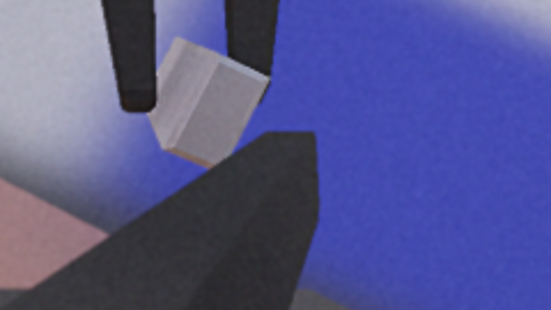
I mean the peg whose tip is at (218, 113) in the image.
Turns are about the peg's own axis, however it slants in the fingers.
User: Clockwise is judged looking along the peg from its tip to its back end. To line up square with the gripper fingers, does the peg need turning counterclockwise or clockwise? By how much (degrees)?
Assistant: Counterclockwise, 28 degrees
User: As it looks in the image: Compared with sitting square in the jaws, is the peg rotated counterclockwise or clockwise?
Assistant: Clockwise
